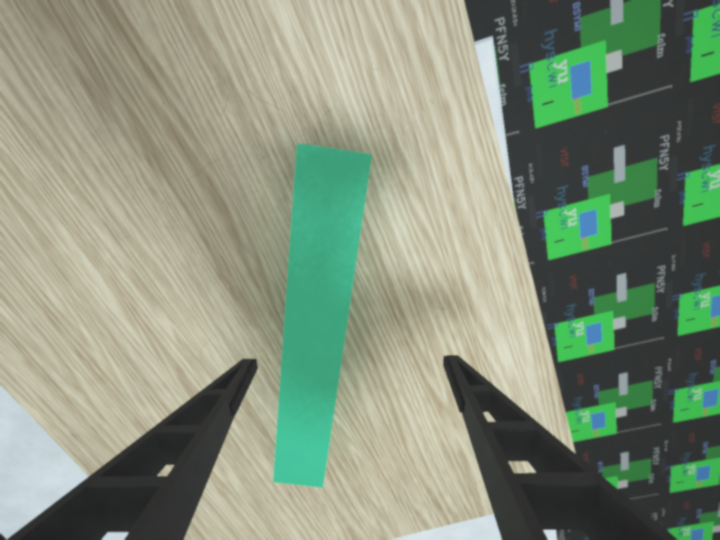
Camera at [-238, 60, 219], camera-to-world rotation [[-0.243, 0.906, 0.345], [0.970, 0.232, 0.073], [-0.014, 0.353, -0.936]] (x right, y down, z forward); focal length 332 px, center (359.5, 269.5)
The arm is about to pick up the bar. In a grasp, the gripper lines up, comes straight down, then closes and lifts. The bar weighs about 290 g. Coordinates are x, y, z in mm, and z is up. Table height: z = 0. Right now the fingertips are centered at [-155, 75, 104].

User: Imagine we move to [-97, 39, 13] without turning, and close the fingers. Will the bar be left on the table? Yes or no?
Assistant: Yes

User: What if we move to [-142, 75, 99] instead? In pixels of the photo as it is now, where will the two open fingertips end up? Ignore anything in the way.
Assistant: [257, 379] and [430, 376]

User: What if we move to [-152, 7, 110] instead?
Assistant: [79, 341] and [275, 338]

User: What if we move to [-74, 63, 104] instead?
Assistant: [211, 489] and [365, 487]

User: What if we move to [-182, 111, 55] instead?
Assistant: [358, 279] and [503, 276]
